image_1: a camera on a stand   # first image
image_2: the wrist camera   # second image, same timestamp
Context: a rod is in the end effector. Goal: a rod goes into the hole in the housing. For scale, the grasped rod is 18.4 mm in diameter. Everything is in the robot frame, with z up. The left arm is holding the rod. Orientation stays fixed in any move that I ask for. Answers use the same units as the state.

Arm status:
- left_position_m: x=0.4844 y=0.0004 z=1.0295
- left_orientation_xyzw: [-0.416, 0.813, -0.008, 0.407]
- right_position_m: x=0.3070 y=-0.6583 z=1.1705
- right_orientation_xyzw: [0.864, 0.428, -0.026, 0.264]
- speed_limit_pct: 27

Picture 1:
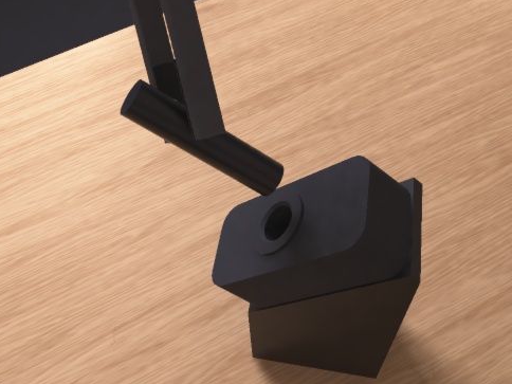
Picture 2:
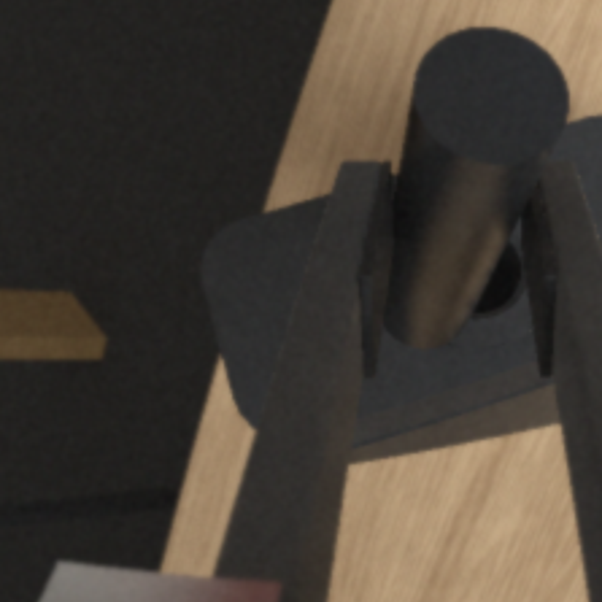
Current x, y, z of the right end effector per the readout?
x=0.3070 y=-0.6583 z=1.1705
